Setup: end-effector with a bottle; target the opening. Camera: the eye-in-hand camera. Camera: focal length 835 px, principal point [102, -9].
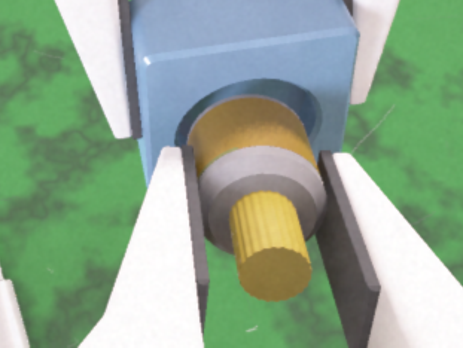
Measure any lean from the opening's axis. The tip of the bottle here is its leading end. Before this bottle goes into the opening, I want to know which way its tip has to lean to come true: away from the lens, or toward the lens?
Toward the lens

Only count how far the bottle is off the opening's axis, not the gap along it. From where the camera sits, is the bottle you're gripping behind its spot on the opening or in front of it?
In front

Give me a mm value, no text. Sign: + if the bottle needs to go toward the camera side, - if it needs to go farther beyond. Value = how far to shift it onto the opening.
-1.7

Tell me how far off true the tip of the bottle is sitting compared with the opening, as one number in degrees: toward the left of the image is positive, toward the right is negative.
-3.3°

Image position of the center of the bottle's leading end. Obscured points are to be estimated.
[244, 137]

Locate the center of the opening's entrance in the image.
[248, 131]

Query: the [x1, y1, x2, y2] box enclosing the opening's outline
[179, 82, 317, 176]

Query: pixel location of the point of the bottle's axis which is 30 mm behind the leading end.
[272, 261]

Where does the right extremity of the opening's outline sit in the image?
[316, 111]

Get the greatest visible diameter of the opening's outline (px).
141 px

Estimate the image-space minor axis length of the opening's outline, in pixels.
90 px

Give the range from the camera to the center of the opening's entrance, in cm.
15.3 cm

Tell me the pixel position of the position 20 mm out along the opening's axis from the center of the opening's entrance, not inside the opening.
[279, 226]

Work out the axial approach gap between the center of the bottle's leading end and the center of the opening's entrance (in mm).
2.3 mm

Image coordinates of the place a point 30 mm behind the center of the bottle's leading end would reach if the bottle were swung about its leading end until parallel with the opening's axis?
[295, 292]

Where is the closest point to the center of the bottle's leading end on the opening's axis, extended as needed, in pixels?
[251, 141]

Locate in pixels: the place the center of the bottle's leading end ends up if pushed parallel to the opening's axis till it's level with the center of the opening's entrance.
[241, 127]

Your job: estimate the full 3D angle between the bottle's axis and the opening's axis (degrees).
15.7°
